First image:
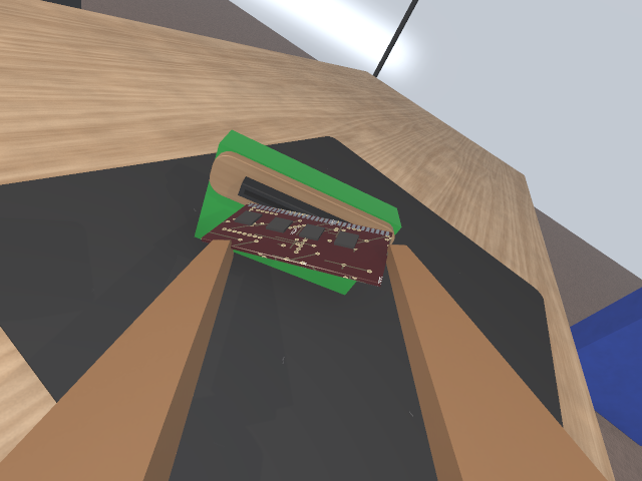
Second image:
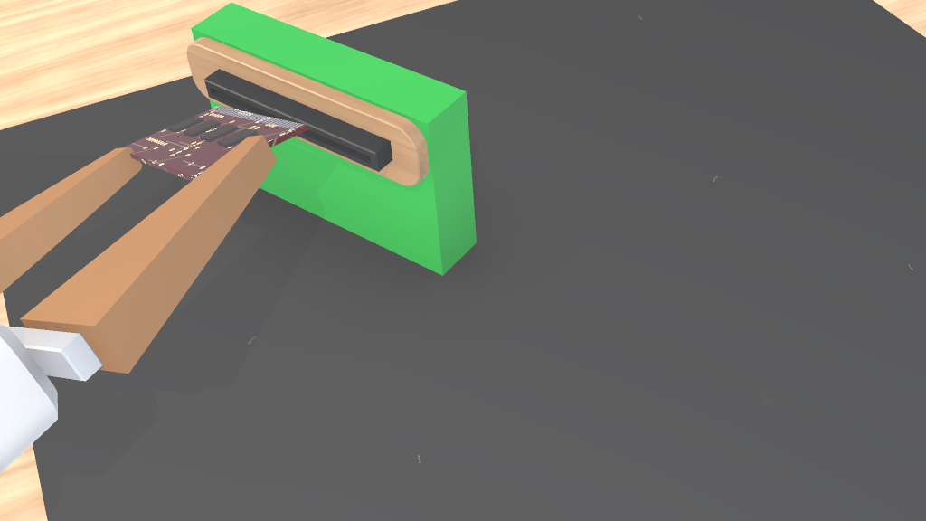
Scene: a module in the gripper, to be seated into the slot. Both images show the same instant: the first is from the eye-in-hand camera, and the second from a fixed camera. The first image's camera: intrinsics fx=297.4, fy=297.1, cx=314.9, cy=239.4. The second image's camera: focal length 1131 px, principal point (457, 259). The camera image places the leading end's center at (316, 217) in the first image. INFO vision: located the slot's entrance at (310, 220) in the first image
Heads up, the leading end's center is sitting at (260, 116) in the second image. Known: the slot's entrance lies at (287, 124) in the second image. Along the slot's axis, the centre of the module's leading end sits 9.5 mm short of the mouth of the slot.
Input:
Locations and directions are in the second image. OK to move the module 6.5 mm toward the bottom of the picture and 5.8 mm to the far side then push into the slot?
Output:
No. Swing the module's tail end 11.7° toward the bottom of the picture and 11.1° to the near side, pivoting on its leading end. Turn it 23.1° clockwise, as seen from its tail end. Then make that move, and guide it straight in.
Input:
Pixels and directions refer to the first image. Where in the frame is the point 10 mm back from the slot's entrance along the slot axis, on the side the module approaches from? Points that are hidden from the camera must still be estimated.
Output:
(308, 232)
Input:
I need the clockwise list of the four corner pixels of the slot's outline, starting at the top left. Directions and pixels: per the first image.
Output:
(245, 189), (371, 244), (369, 248), (244, 194)
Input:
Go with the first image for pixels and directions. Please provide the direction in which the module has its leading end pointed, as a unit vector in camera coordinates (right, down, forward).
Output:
[0.32, -0.47, 0.82]
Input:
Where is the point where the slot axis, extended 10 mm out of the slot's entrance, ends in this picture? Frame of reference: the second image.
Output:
(264, 141)
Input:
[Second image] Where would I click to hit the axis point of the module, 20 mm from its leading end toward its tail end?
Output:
(200, 143)
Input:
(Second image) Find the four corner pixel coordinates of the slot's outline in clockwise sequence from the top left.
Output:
(210, 87), (369, 156), (370, 163), (212, 94)
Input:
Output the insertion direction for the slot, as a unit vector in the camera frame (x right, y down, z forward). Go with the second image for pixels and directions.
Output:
[0.59, -0.58, 0.56]
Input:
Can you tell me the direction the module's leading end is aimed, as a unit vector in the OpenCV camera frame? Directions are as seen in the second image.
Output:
[0.79, -0.44, 0.42]
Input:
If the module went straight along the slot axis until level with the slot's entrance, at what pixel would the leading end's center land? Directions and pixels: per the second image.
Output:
(282, 100)
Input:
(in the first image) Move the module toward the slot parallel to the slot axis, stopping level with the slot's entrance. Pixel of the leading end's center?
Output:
(318, 206)
